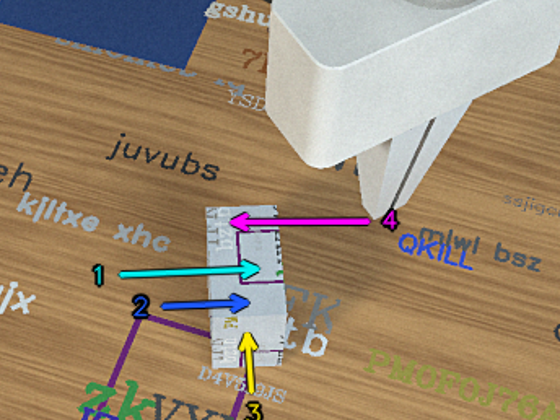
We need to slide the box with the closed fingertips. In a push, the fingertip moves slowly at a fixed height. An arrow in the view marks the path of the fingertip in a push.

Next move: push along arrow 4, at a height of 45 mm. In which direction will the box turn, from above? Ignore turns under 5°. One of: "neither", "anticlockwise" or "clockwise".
anticlockwise
